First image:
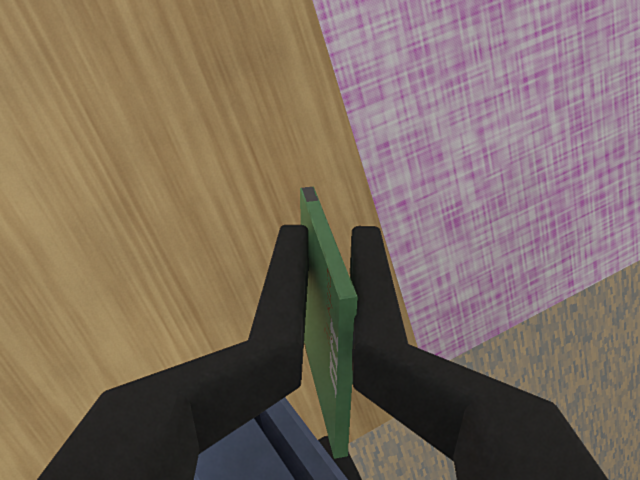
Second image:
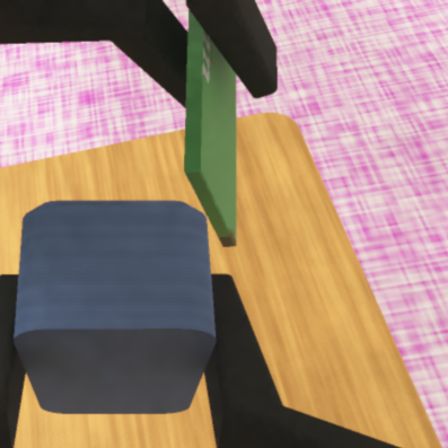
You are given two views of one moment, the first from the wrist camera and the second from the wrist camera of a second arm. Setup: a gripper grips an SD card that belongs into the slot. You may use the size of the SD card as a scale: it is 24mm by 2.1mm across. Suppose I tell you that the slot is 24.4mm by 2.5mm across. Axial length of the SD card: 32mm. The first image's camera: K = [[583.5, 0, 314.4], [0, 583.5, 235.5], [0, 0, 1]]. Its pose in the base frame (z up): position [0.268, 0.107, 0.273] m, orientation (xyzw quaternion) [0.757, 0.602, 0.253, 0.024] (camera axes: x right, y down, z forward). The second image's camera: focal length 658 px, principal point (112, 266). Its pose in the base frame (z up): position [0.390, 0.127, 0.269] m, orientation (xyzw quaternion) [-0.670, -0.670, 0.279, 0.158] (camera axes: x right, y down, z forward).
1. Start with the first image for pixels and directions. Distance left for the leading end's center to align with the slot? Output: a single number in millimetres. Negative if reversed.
8.2

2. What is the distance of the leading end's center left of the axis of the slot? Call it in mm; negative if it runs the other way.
-8.2

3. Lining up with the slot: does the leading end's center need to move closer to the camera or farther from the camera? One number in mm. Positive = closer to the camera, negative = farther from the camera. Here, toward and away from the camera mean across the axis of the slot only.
3.3

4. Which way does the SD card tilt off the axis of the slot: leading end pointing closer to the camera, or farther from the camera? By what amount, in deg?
3.5 deg farther

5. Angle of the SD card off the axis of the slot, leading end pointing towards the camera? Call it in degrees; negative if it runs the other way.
-3.5

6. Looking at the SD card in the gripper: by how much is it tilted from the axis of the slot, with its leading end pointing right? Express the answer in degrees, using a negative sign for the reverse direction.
-5.5

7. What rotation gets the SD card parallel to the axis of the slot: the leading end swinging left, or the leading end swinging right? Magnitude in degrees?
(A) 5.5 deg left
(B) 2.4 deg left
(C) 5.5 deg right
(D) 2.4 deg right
C

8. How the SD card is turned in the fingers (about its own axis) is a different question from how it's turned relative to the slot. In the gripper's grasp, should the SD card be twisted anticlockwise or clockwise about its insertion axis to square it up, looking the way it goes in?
Clockwise

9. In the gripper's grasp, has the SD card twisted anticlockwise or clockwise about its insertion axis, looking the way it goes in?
Anticlockwise

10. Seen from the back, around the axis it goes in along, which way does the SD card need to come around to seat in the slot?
Counterclockwise

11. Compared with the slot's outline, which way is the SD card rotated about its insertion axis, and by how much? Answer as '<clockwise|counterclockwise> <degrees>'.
clockwise 19.8
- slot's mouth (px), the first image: (281, 446)
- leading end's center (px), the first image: (323, 392)
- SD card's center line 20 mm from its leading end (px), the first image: (324, 302)
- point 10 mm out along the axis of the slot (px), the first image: (272, 406)
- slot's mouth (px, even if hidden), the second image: (149, 259)
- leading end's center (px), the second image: (213, 213)
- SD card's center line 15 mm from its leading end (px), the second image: (214, 120)
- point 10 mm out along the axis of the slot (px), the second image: (148, 195)
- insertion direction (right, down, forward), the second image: [0.00, 0.90, -0.44]
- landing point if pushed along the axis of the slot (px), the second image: (216, 258)
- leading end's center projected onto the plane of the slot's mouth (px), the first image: (327, 420)
